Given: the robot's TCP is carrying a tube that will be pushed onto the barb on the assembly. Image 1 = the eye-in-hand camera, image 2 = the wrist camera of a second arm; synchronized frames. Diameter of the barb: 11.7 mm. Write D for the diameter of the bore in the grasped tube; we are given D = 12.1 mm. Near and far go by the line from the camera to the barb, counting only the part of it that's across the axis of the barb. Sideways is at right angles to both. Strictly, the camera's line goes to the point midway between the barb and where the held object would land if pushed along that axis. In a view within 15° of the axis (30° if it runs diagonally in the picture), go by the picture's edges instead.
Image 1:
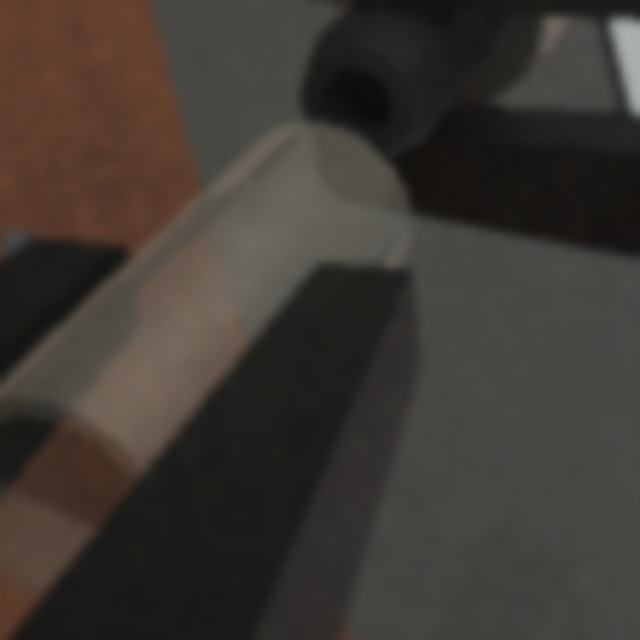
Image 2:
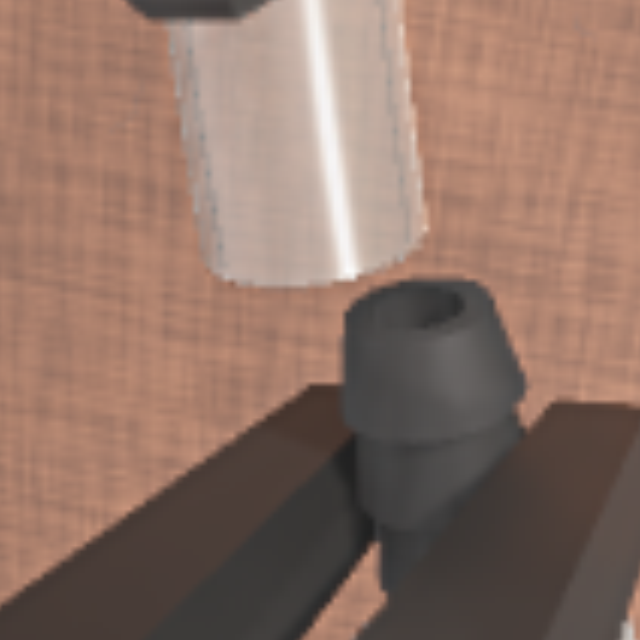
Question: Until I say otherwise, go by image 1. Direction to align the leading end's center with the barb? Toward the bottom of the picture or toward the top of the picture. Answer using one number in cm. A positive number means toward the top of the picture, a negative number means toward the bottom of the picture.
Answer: 0.77

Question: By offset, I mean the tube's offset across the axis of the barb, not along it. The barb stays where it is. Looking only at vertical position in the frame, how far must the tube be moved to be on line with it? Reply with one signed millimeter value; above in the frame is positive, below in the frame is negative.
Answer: +7.7 mm
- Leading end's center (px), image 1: [324, 209]

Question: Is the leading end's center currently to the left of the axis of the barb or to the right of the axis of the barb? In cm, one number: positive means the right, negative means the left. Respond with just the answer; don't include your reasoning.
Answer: -0.26
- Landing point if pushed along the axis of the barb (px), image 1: [334, 195]
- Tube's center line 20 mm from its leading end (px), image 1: [222, 323]
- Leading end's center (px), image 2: [315, 244]
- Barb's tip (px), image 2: [417, 308]
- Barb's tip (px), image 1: [356, 104]
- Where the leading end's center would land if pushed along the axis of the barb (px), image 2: [322, 284]
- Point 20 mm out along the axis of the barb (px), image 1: [264, 206]
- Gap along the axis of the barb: 0.26 cm

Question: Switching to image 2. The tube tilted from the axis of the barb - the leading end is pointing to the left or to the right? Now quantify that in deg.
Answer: 1° left
